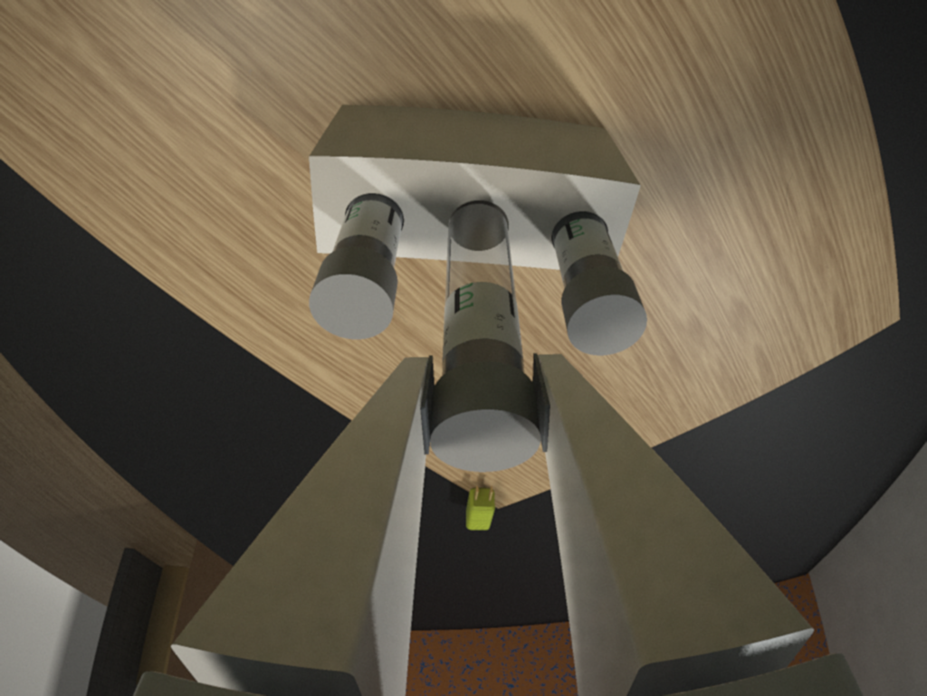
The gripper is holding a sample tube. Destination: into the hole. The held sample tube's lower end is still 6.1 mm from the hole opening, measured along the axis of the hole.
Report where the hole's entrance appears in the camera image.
(478, 226)
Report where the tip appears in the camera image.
(477, 228)
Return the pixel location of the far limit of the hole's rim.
(479, 251)
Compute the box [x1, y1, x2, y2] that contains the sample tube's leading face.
[451, 205, 504, 249]
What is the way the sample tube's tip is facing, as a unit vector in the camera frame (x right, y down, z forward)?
[0.00, -0.71, 0.71]
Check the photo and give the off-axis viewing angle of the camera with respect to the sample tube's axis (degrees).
32
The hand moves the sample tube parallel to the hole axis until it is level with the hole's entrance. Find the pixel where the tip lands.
(477, 219)
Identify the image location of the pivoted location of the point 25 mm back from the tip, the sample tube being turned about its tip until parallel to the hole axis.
(479, 267)
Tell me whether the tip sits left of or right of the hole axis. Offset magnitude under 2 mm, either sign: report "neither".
neither
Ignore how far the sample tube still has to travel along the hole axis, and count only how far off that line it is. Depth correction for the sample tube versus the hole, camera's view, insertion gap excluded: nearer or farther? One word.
farther
